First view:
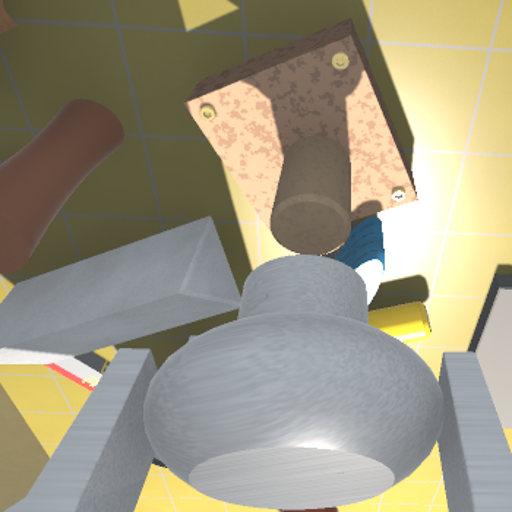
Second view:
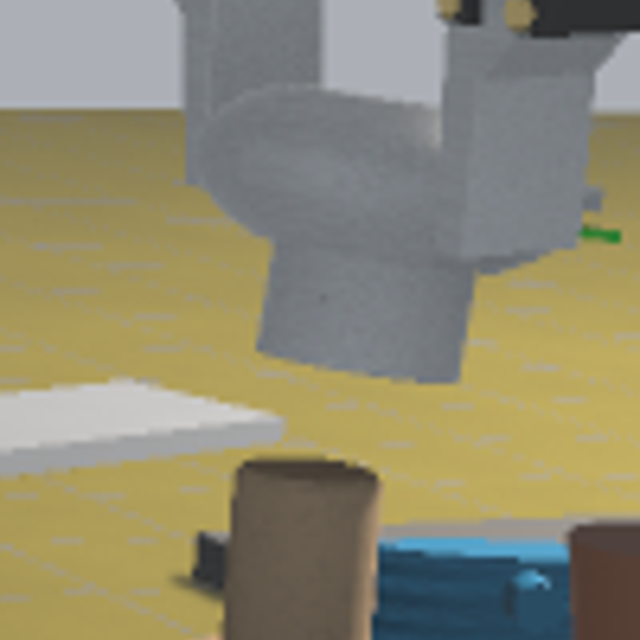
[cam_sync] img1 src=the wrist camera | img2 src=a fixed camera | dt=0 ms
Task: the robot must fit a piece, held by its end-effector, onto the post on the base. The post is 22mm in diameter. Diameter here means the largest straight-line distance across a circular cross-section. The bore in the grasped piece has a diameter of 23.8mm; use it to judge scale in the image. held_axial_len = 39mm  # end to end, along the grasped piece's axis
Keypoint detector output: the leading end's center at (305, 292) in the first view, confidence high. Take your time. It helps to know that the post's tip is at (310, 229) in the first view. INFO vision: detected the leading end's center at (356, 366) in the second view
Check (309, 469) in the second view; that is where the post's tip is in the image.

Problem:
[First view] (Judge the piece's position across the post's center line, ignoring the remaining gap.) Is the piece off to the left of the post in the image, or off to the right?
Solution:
It's off to the right.
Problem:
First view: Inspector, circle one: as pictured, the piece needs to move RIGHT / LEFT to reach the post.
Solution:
Left
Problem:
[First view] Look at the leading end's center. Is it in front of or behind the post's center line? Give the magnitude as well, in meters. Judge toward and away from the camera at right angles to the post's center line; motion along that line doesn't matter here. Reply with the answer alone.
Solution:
Behind, 0.007 m
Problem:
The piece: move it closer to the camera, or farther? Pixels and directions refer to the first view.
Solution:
Closer
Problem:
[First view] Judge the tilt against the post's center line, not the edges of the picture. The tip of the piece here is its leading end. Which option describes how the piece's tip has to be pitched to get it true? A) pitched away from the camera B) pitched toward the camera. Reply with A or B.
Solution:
A
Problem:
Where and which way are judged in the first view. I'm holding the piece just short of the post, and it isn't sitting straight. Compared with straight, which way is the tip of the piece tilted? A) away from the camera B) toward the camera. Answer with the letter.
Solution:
B
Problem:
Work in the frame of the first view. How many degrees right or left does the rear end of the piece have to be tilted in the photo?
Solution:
2° left.
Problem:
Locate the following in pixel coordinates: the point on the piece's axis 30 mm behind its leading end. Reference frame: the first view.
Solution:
(297, 425)
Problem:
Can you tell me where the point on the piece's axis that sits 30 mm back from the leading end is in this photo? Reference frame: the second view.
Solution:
(390, 165)
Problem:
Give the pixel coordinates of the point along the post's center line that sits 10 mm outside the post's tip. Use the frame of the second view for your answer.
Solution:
(314, 402)
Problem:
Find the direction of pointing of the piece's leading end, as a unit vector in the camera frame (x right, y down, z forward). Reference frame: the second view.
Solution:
[-0.15, 0.98, 0.10]
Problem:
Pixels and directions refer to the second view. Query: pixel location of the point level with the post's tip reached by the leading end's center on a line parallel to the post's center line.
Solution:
(348, 467)
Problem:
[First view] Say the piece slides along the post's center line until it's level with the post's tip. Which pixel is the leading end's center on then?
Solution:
(310, 248)
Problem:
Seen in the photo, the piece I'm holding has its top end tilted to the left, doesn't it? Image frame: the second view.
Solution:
No
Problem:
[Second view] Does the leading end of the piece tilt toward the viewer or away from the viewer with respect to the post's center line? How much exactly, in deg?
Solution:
Toward, 5°
